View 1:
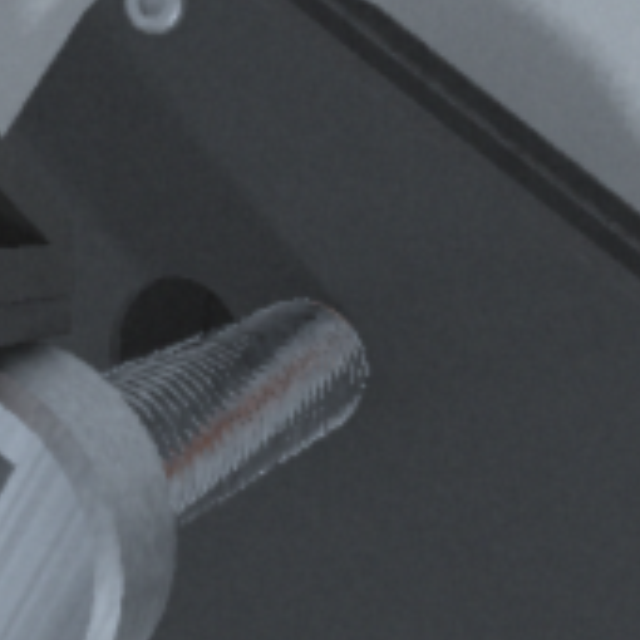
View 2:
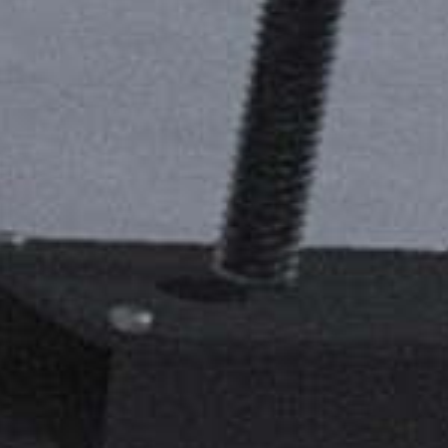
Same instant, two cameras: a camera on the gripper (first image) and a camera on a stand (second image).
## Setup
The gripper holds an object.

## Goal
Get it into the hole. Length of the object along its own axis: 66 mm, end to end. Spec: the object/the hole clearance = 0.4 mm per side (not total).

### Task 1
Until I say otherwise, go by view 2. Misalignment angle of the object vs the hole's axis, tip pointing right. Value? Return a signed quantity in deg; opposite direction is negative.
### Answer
-2.7
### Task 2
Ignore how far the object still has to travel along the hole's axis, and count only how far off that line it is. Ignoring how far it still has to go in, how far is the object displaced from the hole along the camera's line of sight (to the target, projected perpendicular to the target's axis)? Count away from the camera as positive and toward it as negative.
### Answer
+10.8 mm
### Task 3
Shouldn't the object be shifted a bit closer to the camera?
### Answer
Yes
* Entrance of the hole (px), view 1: (174, 350)
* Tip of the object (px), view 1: (305, 365)
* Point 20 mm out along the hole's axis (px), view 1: (77, 377)
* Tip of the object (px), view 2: (253, 277)
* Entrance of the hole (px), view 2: (203, 291)
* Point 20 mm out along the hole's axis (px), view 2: (222, 143)
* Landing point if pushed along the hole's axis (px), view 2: (252, 280)
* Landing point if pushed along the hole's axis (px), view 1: (307, 365)
